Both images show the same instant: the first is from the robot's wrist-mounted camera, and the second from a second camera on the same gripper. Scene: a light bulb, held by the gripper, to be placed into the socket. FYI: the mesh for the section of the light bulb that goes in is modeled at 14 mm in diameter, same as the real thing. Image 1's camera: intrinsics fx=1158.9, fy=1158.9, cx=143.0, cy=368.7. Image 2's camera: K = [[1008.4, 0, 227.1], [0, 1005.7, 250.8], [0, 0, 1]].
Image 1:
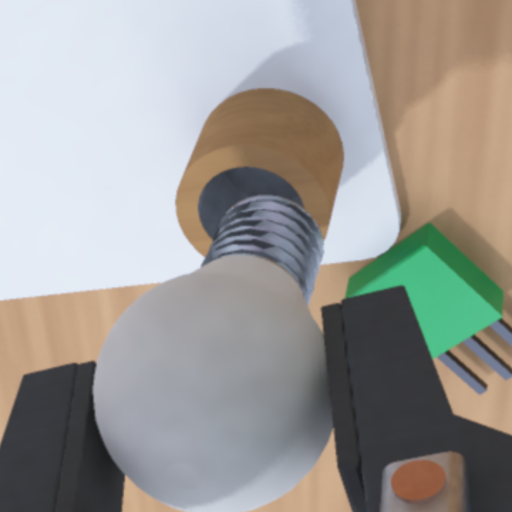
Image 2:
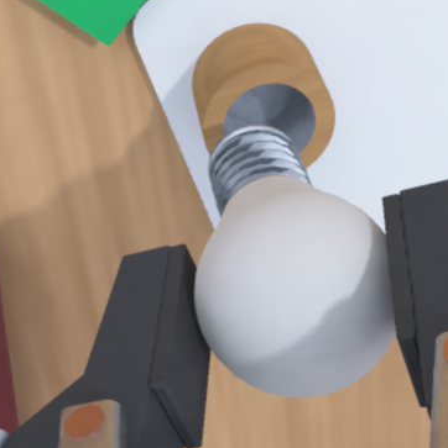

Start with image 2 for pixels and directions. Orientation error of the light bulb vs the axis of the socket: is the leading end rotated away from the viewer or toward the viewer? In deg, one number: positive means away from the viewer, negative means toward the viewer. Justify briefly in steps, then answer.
If it were straight, the light bulb would be seen about 33° from end-on
It's seen about 35° from end-on
Its back end leans 35 - 33 = 2° away from the viewer, so its leading end points toward the viewer
Answer: -2
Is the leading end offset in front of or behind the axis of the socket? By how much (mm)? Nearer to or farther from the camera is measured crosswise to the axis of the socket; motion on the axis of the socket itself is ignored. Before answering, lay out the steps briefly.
Image 2: leading end at (252, 162), socket at (269, 125)
Image 1: leading end at (271, 239), socket at (251, 213)
Let g be the gap along the axis, d the offset away from image 2's camera, and s the offset to the right in image 2
s ≈ -4.2 mm
In image 2 it looks 4.3 mm out along the axis: 0.52 g + 0.85 d + 0.02 s = 4.3
In image 1 it looks 2.3 mm out along the axis: 0.59 g - 0.71 d + 0.38 s = 2.3
Solving: g = 7.4 mm, d = 0.6 mm
Answer: behind, 0.6 mm
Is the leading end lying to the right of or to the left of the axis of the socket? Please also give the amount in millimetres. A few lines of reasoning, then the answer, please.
Leading end at (252, 162), socket at (269, 125)
Gap along the axis ≈ 7.5 mm
Pushed straight in, it lands at (244, 137)
Its miss has a component of 27.4 px to the left
Scale that way ≈ 6.48 px/mm
Offset = 27.4 / 6.48 = 4.2 mm
Answer: left, 4.2 mm
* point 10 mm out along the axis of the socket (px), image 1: (236, 258)
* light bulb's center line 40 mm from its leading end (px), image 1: (192, 454)
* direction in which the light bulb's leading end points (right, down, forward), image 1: [0.28, -0.63, 0.73]
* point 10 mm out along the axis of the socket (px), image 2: (281, 159)
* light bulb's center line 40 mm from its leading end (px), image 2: (317, 346)
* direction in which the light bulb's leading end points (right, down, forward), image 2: [-0.17, -0.62, 0.77]
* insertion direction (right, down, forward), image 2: [-0.14, -0.59, 0.79]
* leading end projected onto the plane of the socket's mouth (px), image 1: (281, 206)
